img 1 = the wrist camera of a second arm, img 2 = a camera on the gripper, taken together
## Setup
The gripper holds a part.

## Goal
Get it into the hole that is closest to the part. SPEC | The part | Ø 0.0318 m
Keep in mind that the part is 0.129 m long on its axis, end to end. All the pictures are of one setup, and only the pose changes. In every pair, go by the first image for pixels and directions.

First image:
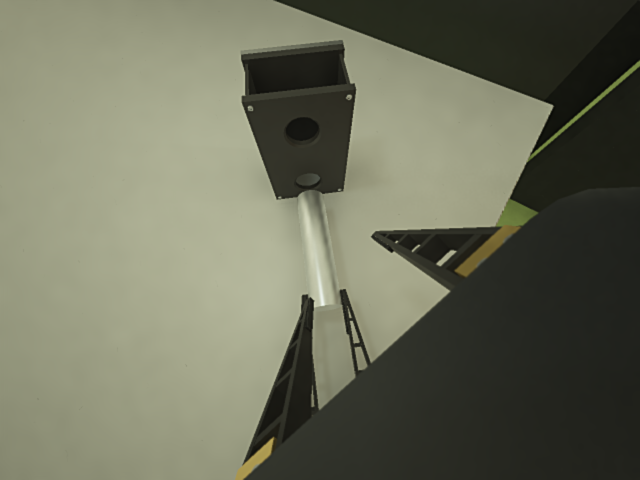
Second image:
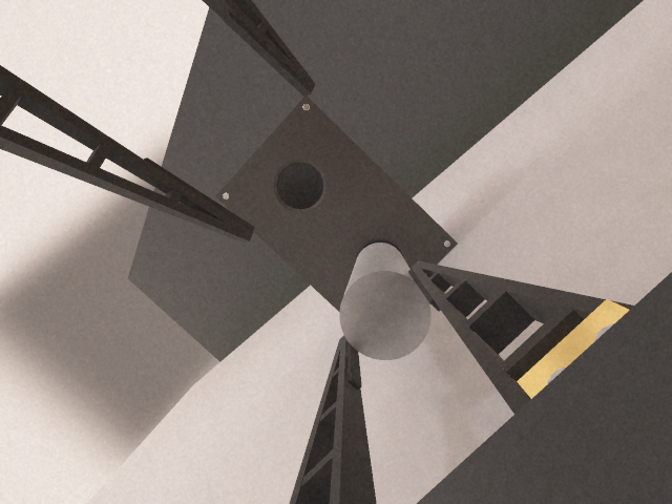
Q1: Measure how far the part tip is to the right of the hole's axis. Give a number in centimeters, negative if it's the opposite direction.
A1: -0.03
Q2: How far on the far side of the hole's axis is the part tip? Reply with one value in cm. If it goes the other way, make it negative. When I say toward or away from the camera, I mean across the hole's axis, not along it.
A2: -0.23
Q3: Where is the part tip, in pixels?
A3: (310, 198)
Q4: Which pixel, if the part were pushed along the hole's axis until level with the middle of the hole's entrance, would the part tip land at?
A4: (308, 181)
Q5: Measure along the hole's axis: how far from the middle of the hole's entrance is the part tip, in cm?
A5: 2.44 cm

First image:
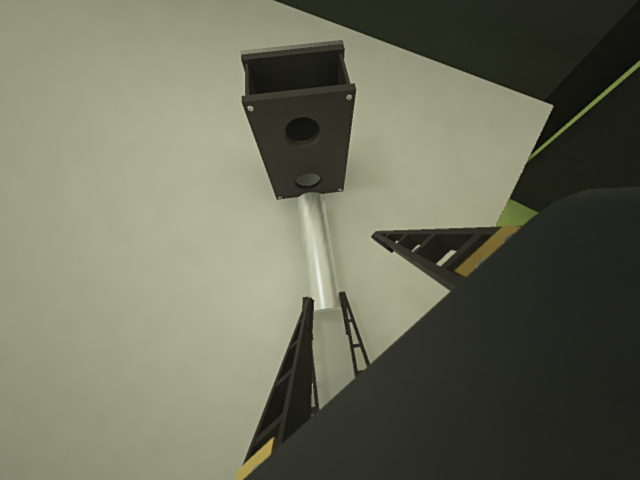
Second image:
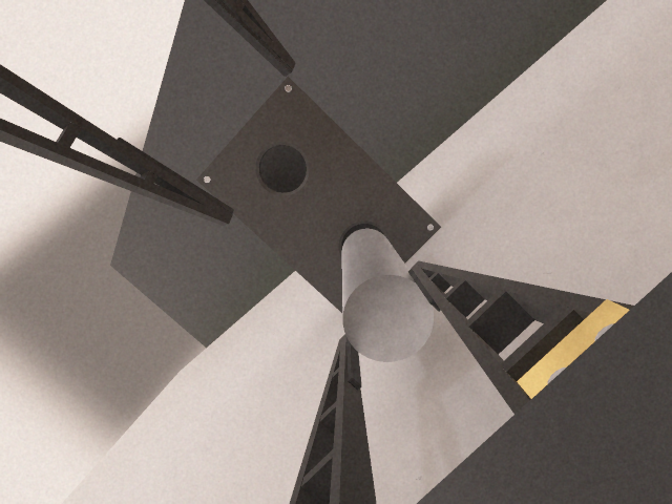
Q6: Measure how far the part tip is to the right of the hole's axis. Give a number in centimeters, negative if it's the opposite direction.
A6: 0.00
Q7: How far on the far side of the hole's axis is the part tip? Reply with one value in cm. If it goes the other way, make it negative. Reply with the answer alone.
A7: 0.00
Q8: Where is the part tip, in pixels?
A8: (310, 199)
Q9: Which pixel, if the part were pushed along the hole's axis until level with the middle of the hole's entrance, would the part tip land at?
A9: (308, 182)
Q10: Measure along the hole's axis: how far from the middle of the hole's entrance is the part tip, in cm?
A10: 2.49 cm

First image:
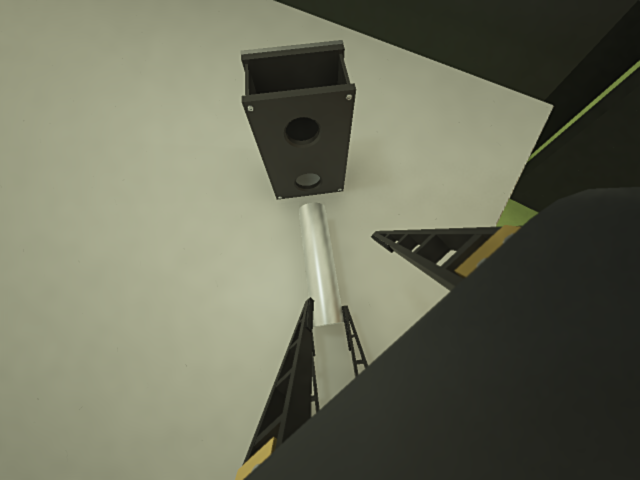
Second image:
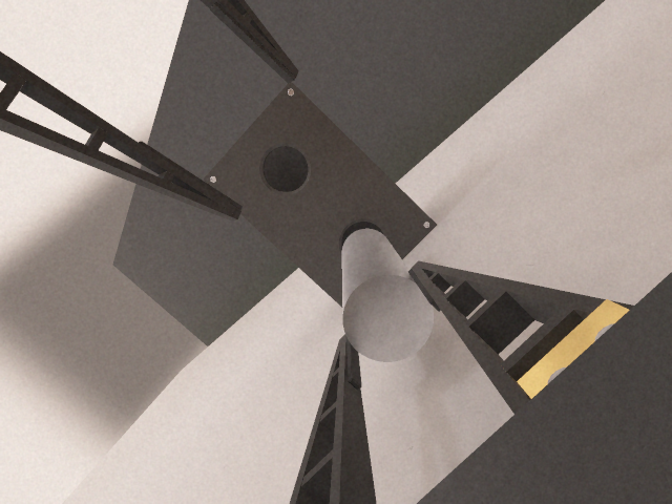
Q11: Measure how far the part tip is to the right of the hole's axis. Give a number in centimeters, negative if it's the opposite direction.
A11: 0.00
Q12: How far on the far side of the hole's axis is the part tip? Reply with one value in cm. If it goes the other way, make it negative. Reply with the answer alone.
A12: 0.00
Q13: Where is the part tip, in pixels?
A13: (312, 209)
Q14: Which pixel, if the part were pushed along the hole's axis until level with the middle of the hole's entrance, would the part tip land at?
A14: (308, 182)
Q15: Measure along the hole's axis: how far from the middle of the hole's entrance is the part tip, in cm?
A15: 3.88 cm

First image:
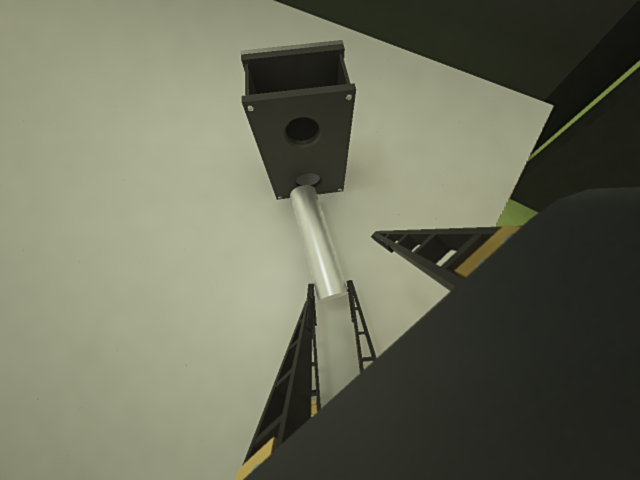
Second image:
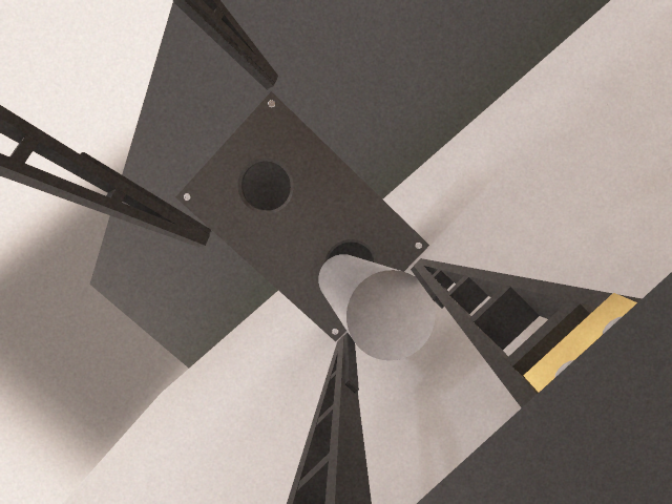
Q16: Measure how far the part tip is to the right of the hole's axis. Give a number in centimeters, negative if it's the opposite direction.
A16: -0.83
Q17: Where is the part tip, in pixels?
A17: (303, 193)
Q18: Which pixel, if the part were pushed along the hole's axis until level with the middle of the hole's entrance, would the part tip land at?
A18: (301, 183)
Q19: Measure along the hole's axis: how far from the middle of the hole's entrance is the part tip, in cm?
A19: 1.45 cm
